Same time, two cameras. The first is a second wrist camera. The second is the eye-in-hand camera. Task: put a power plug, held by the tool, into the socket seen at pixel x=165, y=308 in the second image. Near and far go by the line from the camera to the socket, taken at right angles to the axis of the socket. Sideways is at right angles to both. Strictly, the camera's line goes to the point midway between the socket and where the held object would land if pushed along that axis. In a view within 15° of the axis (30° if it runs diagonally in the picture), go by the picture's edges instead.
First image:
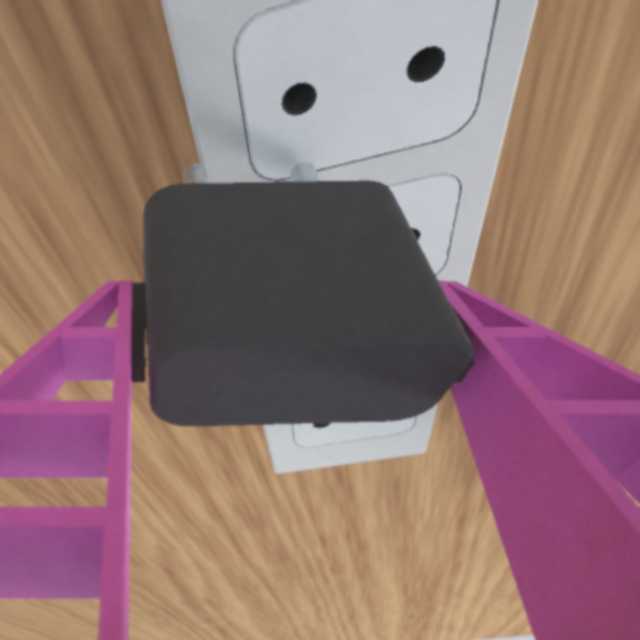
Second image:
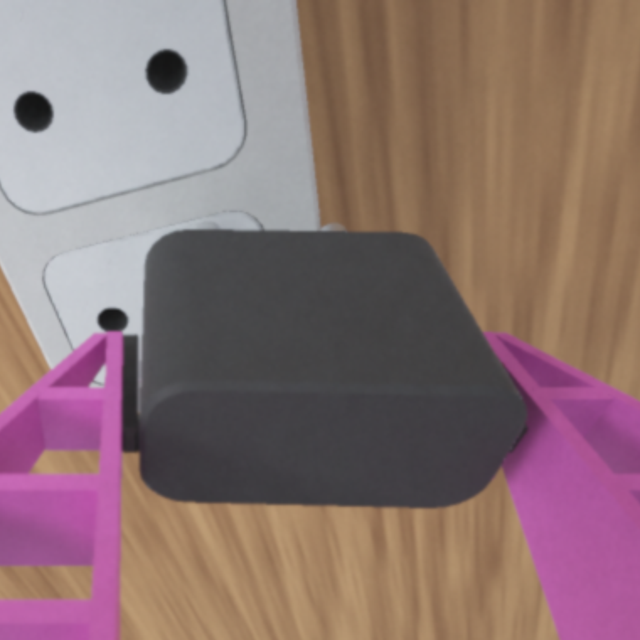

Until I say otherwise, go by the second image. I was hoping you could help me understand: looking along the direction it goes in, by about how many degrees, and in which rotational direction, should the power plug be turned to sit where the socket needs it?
16° counterclockwise

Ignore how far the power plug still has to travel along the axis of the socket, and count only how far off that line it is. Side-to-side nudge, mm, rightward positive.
-18.1 mm

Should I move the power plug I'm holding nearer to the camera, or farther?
I should move it farther.

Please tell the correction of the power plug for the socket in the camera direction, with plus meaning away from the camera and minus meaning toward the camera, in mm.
+11.9 mm

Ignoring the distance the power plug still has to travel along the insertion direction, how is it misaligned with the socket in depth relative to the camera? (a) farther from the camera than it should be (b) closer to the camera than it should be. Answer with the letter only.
b
